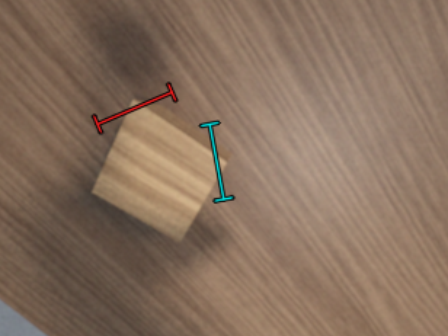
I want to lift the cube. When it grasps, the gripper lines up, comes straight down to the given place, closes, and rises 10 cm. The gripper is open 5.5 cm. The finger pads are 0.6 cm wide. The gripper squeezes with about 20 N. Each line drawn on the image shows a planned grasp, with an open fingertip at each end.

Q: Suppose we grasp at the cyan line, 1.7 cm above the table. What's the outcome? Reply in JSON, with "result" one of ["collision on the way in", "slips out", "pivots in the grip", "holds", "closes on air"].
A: {"result": "slips out"}
